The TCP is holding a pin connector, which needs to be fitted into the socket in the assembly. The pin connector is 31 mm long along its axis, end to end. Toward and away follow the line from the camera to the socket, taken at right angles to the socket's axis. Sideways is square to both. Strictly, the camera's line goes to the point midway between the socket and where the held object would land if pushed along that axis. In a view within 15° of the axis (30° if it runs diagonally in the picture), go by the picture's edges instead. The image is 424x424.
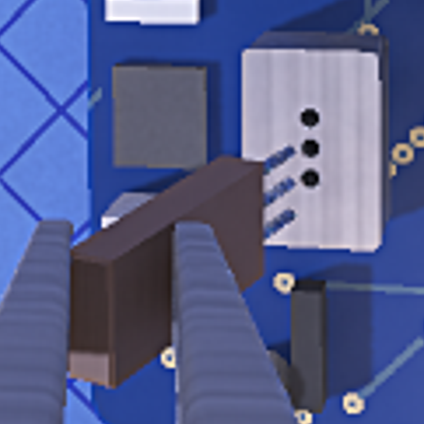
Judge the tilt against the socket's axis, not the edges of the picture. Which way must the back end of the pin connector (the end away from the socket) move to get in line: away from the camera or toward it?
Toward it

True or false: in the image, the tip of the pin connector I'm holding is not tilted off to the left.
True

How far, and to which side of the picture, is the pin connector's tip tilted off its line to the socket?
12° to the right

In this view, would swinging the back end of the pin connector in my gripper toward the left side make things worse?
Yes
